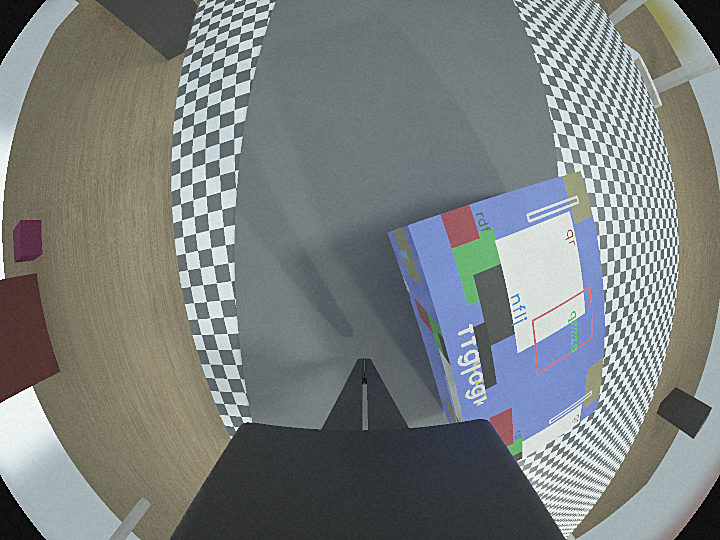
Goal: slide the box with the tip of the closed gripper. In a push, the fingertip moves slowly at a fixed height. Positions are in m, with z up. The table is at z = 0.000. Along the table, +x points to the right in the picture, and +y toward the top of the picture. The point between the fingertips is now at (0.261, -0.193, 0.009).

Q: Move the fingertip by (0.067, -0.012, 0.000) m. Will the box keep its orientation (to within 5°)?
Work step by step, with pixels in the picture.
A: The push goes from (364, 361) to (462, 371).
In the picture, it goes mostly right.
The center of mass is at (507, 327). Projected to the push's height, it's at (487, 314).
The push's line passes below the center of mass.
Pushing right, below the center of mass, turns it counterclockwise.
Answer: No.
